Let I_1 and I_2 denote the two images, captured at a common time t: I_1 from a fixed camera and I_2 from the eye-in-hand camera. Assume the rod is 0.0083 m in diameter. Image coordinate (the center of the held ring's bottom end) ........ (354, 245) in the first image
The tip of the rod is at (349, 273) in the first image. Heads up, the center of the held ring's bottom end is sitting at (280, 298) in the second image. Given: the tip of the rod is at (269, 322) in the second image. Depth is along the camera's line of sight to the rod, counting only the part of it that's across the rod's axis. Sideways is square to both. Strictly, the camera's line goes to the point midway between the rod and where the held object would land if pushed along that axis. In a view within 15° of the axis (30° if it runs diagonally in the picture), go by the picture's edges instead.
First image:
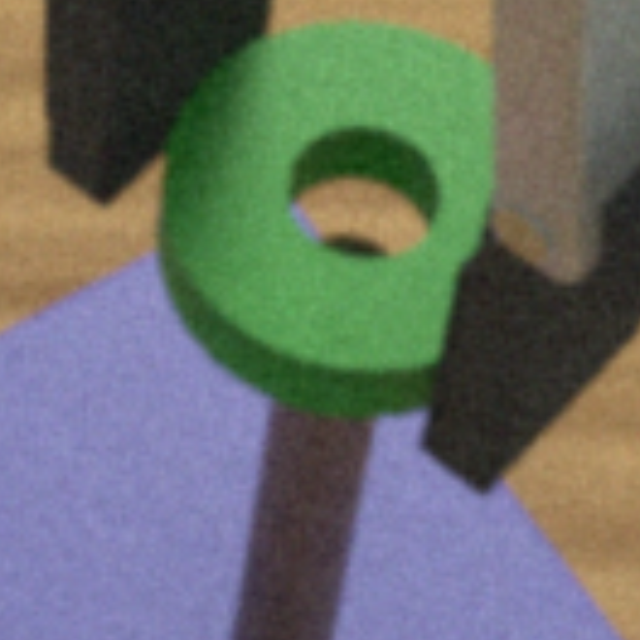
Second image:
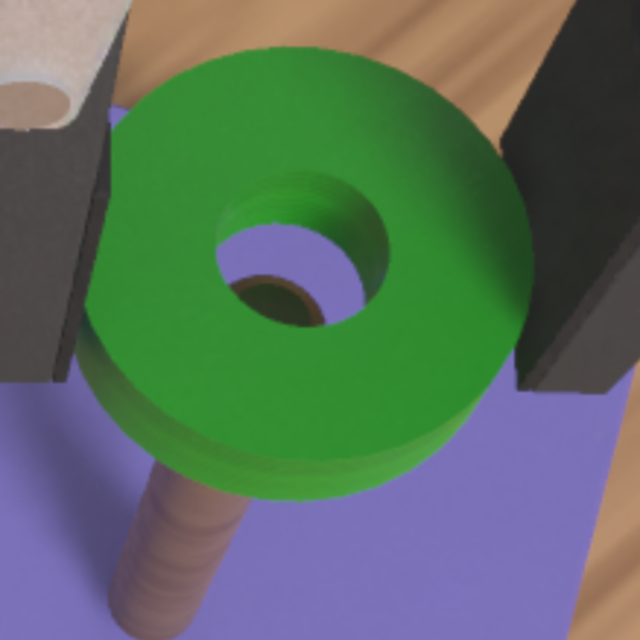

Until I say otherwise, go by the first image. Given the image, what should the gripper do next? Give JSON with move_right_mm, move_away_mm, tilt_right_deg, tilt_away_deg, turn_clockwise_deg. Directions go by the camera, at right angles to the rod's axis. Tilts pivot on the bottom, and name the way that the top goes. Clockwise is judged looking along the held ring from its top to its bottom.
{"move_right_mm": 0.0, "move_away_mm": -0.2, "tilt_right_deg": 0, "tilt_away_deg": 0, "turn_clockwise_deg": 0}
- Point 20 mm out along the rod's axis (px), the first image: (375, 132)
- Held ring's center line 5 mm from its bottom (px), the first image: (360, 210)
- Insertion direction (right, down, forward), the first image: [-0.06, 0.50, 0.86]
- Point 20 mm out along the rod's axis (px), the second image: (328, 181)
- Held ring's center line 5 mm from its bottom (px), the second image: (295, 265)
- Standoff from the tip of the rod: 3.9 mm
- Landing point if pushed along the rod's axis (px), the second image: (270, 323)
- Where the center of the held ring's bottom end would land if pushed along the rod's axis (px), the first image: (349, 271)
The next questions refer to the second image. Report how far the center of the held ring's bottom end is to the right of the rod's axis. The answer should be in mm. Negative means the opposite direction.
0.1
